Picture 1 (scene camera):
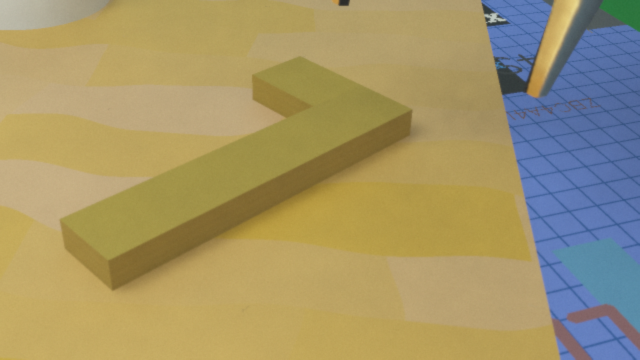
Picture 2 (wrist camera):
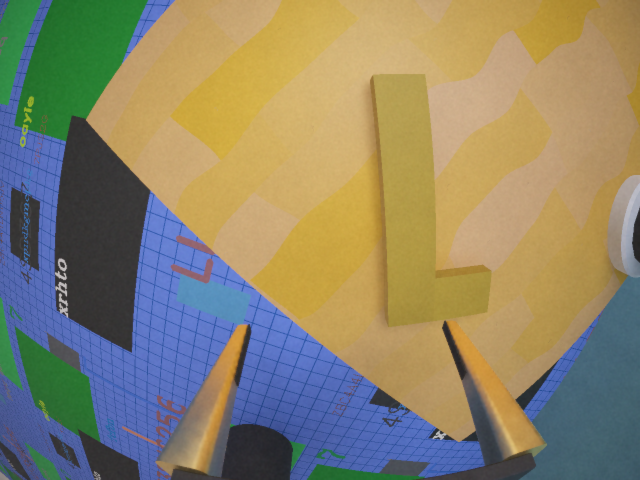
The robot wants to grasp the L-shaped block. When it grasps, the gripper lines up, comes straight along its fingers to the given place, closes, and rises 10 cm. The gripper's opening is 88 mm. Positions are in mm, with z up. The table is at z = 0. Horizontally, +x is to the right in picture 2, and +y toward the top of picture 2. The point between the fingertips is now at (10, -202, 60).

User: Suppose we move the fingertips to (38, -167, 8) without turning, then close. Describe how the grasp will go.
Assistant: It's held firmly, and lifts cleanly.
